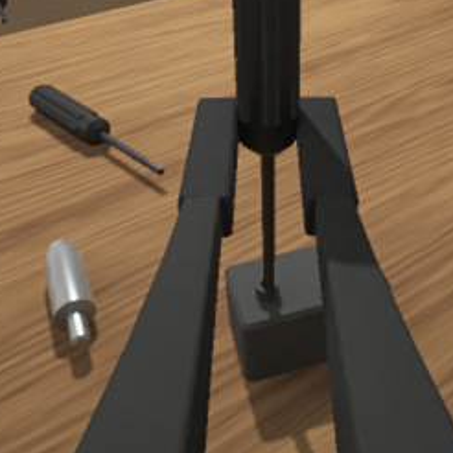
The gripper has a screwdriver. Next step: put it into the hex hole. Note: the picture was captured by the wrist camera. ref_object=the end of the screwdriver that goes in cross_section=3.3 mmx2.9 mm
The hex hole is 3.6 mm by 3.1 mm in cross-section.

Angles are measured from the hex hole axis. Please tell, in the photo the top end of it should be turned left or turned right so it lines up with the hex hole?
left
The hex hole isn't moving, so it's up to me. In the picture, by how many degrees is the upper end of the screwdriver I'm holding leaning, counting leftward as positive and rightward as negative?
-2°
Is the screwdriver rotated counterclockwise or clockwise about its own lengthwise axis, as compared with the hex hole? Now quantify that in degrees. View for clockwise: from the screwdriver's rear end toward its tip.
Unclear from this view: somewhere between 56° clockwise and 10° clockwise. A closer look or another angle would help.
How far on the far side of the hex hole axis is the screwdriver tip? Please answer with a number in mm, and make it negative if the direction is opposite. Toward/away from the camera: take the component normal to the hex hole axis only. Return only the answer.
-2.7
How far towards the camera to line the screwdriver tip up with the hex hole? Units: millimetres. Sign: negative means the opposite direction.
-2.7
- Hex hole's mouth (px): (266, 283)
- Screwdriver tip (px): (269, 287)
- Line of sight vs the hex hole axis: 44°
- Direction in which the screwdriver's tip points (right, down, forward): [0.00, 0.89, 0.45]
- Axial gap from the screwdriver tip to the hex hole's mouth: 1.1 mm
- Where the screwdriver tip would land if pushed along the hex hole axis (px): (269, 290)
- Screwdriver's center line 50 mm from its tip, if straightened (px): (260, 123)
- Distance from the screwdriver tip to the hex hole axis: 2.8 mm
